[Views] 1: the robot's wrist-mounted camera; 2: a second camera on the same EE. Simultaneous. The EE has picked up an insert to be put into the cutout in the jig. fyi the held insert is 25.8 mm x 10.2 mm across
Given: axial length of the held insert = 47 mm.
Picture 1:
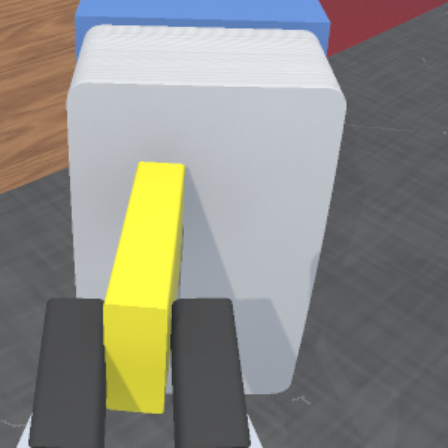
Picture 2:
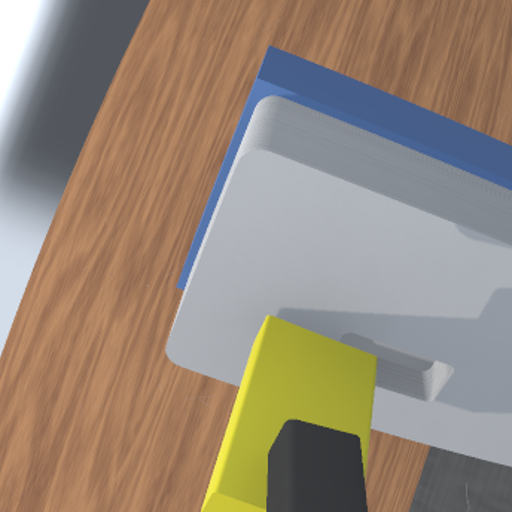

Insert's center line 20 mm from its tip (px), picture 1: [151, 267]
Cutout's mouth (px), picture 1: [155, 264]
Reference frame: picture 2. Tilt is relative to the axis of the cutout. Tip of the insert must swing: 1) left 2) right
1
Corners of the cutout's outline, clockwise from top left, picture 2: [345, 330], [456, 367], [431, 403], [323, 369]
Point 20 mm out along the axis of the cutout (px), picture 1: [153, 324]
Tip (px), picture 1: [160, 213]
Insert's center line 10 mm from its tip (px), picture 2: [308, 383]
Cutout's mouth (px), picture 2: [390, 368]
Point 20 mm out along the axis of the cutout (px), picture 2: [395, 431]
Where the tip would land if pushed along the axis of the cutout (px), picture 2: [315, 341]
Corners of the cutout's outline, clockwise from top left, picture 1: [130, 219], [184, 220], [179, 305], [129, 304]
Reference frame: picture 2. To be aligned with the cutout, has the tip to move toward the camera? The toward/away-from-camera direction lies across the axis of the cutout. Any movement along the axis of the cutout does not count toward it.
No
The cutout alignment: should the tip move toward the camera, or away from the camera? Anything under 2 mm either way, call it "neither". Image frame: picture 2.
Away
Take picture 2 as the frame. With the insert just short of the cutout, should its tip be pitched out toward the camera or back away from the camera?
Back away from the camera
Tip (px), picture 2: [315, 351]
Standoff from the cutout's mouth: 3 mm
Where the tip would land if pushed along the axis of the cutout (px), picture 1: [160, 203]
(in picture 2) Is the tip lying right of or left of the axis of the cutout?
Left
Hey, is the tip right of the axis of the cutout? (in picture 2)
No
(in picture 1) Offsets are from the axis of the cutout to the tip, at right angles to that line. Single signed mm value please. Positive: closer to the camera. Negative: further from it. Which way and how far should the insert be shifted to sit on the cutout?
-19
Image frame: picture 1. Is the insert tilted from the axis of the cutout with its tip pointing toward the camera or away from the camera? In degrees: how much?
4.4 degrees away
